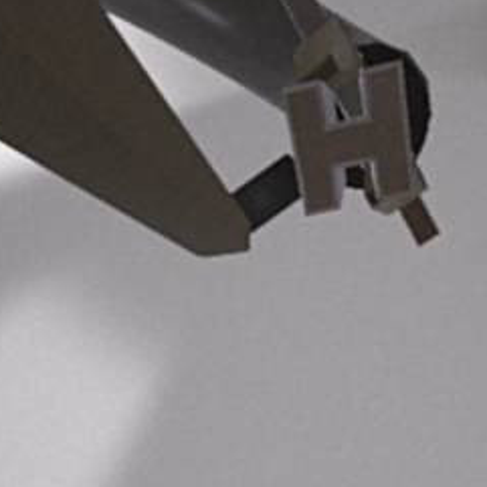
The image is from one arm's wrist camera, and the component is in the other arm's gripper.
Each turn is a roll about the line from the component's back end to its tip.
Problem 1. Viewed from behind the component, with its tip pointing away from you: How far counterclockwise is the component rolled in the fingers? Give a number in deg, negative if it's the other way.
22.6
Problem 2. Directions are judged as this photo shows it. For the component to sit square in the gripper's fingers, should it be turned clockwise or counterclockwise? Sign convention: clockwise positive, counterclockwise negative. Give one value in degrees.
-22.6
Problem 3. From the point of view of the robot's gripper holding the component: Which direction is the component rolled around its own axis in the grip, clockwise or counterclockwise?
counterclockwise
